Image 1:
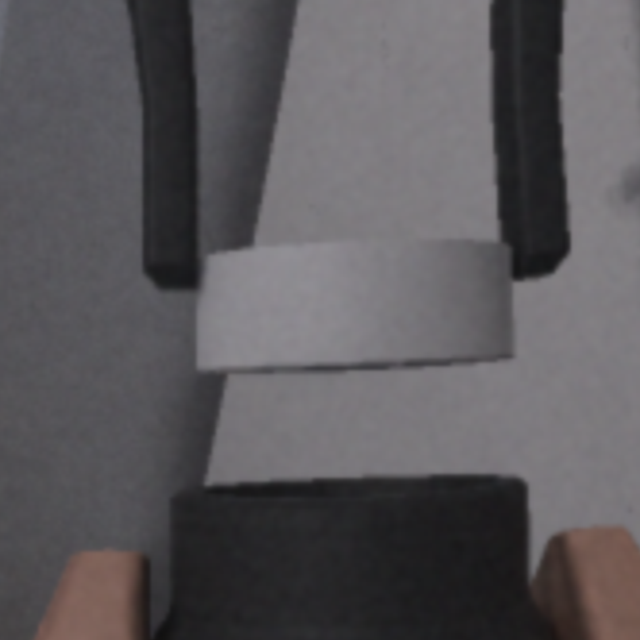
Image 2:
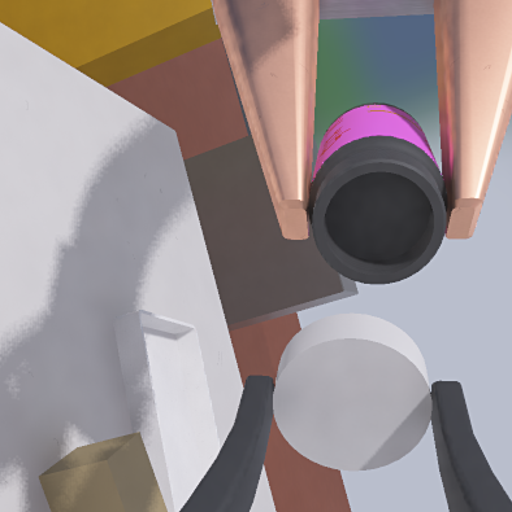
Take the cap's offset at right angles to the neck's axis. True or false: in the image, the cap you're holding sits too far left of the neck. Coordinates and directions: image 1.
False
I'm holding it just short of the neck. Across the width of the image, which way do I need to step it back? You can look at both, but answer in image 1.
To the left.
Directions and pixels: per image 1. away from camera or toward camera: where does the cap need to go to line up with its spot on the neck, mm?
toward camera, 31.5 mm
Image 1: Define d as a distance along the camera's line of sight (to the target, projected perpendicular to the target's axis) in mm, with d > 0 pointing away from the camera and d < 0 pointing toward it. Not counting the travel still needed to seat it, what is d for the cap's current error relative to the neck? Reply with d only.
31.5
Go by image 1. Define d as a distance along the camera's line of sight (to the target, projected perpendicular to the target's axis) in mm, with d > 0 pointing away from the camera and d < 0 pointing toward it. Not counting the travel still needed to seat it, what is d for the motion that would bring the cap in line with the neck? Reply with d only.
-31.5
